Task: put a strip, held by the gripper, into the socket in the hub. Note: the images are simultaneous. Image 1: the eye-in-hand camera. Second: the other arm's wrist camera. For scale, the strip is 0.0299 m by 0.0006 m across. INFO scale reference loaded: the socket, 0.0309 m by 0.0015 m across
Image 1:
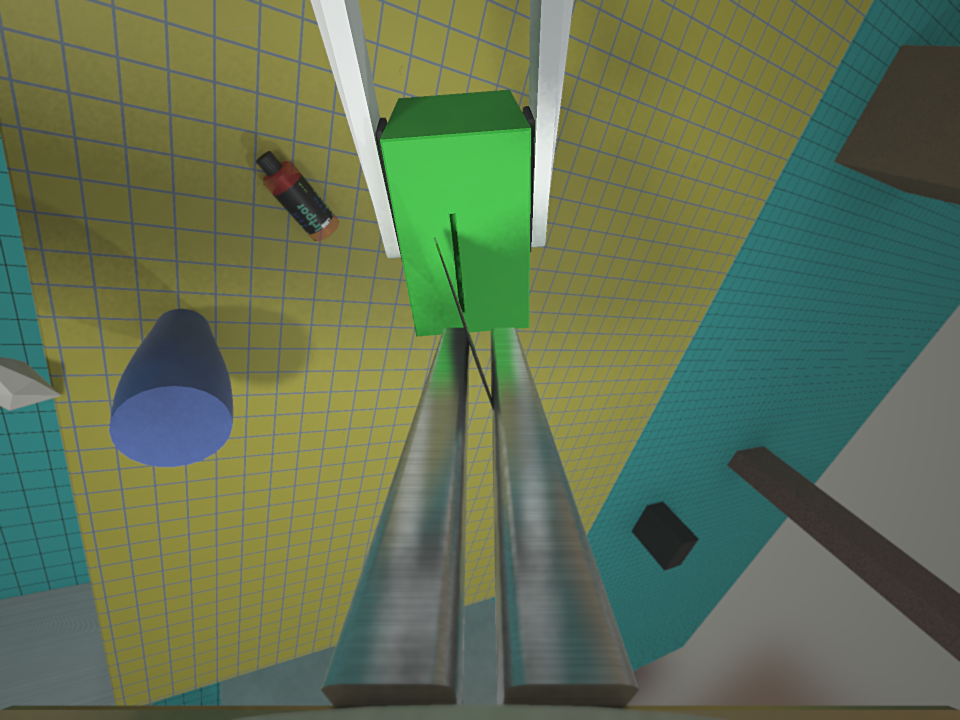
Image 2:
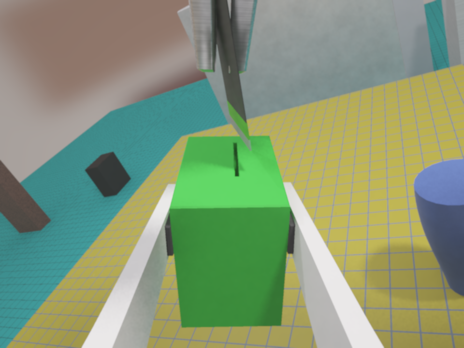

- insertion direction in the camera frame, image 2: [0.01, 0.89, 0.45]
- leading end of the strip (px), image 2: [240, 135]
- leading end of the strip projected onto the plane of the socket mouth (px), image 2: [240, 156]
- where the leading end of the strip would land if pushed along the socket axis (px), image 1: [452, 272]
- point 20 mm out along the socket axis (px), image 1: [458, 305]
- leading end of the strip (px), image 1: [452, 286]
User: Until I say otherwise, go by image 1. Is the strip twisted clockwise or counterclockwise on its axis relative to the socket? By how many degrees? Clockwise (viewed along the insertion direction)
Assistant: 11.8° counterclockwise
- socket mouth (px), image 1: [457, 267]
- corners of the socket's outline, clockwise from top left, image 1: [449, 214], [455, 214], [464, 312], [459, 313]
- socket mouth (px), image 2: [236, 157]
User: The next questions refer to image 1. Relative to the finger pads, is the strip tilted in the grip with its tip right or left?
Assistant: left
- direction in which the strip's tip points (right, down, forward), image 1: [-0.21, -0.60, 0.78]
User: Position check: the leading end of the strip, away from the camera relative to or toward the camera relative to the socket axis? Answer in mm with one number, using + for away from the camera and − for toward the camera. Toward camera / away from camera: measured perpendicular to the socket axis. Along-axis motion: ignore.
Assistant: 2
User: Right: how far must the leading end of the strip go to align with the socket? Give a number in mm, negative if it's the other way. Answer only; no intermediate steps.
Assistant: 2
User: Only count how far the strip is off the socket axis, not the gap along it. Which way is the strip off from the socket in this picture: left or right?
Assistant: left
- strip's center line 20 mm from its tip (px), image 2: [231, 83]
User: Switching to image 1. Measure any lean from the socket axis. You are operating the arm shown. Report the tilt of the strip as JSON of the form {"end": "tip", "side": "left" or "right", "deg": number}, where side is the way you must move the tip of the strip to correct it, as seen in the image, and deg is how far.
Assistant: {"end": "tip", "side": "right", "deg": 9.1}
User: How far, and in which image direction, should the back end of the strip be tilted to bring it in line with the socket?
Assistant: 9.1° to the left
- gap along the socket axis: 8 mm
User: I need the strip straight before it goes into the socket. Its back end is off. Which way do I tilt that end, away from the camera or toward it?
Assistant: Away from the camera.
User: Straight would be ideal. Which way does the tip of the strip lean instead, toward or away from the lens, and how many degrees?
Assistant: Away from the lens, 1.9°
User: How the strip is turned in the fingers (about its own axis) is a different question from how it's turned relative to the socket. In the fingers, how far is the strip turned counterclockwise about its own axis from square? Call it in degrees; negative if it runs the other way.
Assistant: 15.5
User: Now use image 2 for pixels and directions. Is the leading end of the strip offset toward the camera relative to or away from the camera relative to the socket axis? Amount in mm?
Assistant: 1 mm away
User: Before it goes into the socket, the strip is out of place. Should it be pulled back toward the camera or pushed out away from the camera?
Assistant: Pulled back
